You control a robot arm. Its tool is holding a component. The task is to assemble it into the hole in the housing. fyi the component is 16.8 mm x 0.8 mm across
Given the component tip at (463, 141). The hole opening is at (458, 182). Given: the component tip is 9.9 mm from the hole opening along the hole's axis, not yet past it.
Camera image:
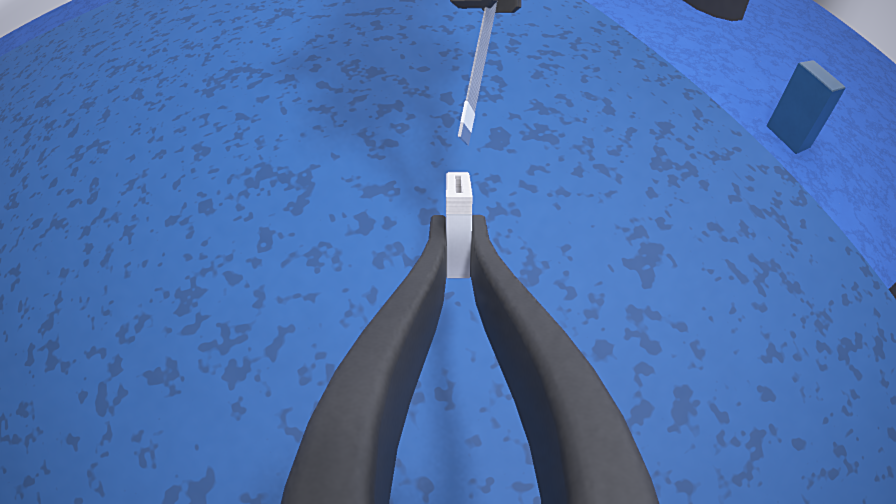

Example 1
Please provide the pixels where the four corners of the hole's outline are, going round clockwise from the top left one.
(455, 174), (460, 174), (462, 192), (455, 192)

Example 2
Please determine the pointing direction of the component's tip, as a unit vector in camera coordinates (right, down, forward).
[-0.20, 0.98, 0.10]

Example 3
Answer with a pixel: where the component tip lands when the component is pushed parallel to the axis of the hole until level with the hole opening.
(463, 174)

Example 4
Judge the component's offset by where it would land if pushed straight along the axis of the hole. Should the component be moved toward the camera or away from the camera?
toward the camera

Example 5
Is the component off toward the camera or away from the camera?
away from the camera

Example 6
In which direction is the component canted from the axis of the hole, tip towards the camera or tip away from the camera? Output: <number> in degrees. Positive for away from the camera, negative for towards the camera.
-19

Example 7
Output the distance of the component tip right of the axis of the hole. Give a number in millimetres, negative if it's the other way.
+1

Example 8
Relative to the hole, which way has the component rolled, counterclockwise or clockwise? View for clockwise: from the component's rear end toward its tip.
Clockwise
